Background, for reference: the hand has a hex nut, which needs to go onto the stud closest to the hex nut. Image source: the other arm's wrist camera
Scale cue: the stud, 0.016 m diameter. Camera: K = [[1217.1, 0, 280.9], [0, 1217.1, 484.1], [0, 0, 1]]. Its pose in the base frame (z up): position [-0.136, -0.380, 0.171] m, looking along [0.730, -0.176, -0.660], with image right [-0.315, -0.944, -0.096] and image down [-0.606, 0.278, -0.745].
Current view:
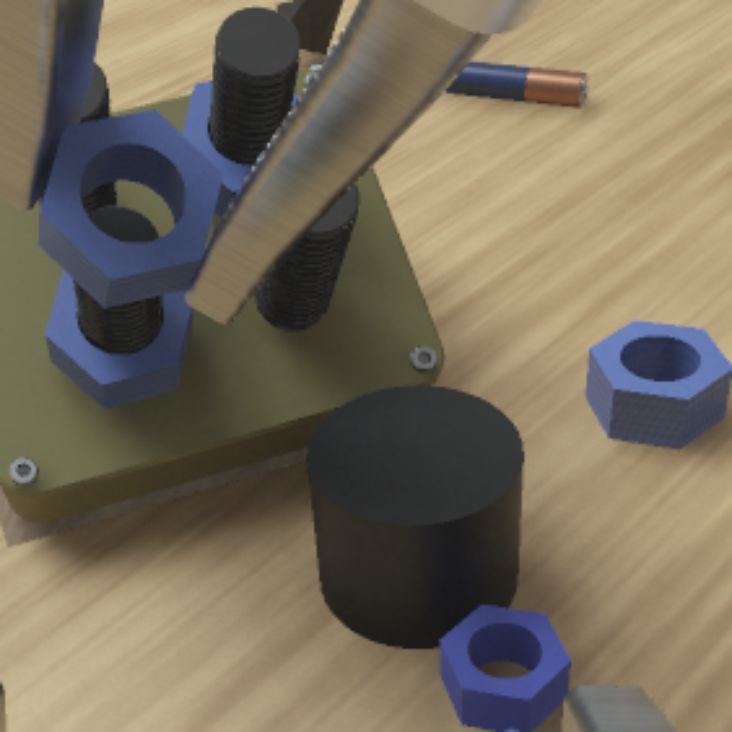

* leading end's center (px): (125, 227)
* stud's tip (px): (115, 245)
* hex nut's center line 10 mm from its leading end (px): (131, 202)
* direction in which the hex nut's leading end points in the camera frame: [-0.21, 0.19, 0.96]
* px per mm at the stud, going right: 6.0
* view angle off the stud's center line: 28°
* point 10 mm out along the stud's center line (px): (113, 216)
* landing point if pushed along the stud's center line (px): (126, 241)
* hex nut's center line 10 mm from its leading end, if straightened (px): (123, 196)
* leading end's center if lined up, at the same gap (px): (114, 231)
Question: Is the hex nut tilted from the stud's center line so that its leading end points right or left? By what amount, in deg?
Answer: left, 6°
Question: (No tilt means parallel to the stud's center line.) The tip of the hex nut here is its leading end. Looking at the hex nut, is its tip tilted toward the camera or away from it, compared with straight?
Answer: away
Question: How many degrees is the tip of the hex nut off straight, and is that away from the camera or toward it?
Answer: 6°, away from the camera
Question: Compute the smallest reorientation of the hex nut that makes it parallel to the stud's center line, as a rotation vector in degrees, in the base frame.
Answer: [-4, 7, -3]
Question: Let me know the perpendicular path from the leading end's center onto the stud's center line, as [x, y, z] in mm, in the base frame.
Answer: [-0.2, 2.1, -0.1]
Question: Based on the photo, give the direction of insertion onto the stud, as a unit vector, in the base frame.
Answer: [0.55, 0.00, -0.83]
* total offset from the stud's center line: 2.1 mm
